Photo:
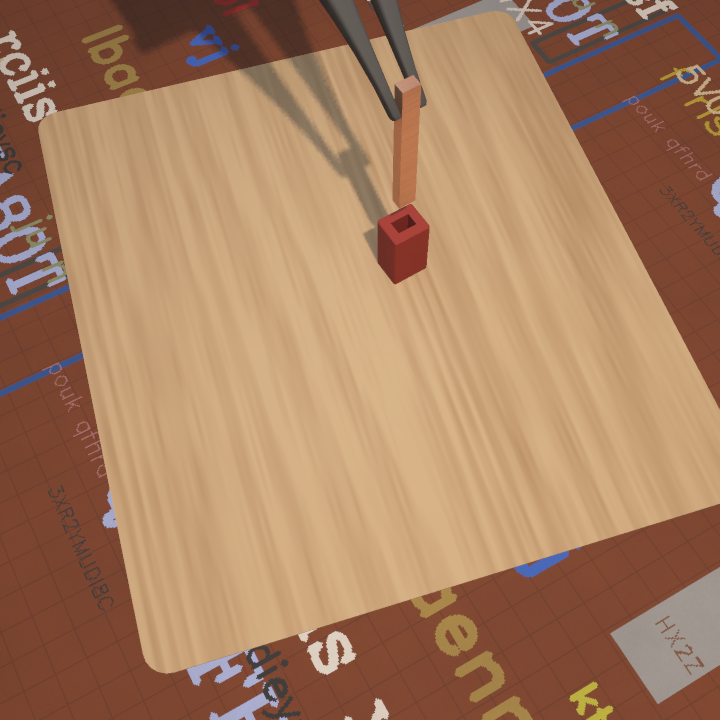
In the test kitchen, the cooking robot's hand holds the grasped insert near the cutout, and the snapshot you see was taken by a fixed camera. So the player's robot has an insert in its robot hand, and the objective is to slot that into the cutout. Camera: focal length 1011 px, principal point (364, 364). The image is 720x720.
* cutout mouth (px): (403, 223)
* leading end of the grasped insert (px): (403, 200)
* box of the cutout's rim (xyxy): [390, 213, 416, 233]
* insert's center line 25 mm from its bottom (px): (405, 161)
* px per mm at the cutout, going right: 2.3
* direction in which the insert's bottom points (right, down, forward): [0.01, 0.47, 0.88]
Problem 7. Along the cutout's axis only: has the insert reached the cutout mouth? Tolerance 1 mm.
no
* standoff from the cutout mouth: 15.9 mm
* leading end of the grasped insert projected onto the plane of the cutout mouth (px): (402, 222)
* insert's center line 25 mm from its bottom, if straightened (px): (405, 161)
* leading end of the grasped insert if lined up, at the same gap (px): (404, 201)
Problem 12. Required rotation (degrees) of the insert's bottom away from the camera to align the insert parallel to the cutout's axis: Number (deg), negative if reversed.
0
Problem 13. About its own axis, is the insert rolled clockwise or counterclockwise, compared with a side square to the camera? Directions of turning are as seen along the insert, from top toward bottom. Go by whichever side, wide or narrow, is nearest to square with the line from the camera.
counterclockwise
